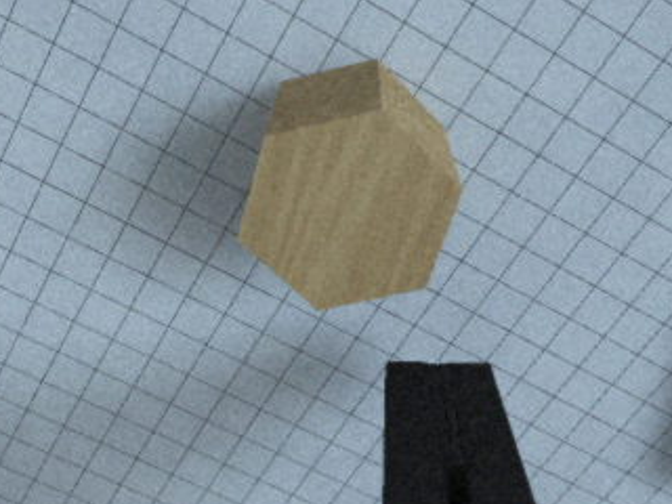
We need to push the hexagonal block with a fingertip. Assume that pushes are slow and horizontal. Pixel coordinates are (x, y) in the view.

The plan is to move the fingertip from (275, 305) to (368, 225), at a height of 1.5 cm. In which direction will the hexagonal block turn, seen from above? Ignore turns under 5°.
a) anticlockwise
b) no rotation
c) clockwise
a
